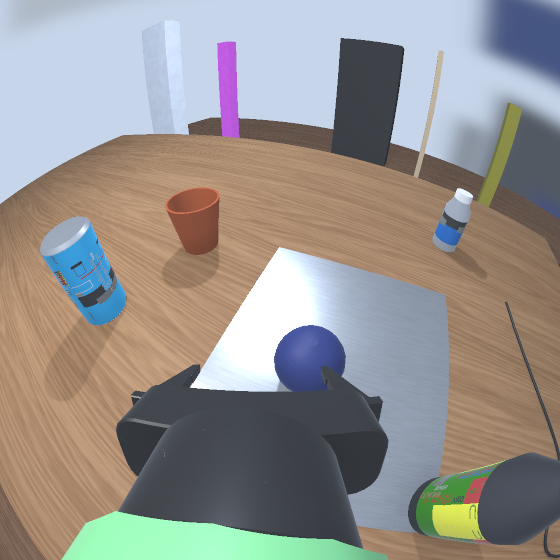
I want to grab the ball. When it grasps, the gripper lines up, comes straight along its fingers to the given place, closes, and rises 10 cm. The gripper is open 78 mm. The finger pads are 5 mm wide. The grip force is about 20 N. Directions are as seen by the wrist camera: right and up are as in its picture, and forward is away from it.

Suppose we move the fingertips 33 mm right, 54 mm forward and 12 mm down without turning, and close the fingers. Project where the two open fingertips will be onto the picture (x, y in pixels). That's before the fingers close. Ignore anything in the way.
(258, 361) and (348, 360)

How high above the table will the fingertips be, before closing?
32 mm

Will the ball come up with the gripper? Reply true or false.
true
